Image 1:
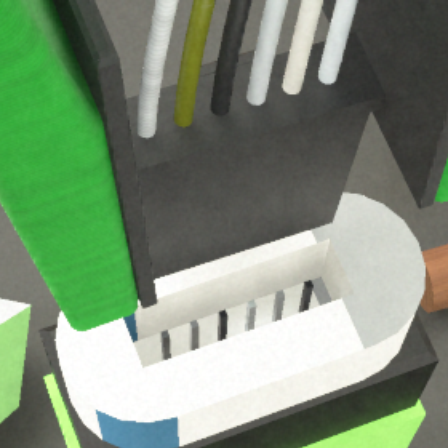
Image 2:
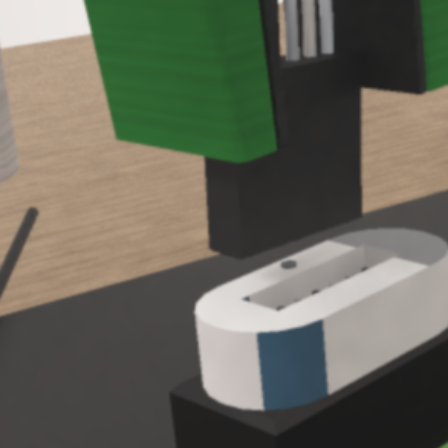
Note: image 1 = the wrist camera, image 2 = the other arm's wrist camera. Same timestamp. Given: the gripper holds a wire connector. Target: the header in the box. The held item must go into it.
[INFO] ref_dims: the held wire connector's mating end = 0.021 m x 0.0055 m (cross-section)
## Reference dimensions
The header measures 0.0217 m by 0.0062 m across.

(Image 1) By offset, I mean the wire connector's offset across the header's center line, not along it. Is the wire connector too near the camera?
No
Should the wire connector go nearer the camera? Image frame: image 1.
Yes
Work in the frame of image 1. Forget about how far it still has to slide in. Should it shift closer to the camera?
Yes
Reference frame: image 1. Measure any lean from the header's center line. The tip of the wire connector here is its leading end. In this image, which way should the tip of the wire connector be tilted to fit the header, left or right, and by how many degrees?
Right, 3 degrees
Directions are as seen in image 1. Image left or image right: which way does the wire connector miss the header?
Image left
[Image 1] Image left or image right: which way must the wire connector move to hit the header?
Image right
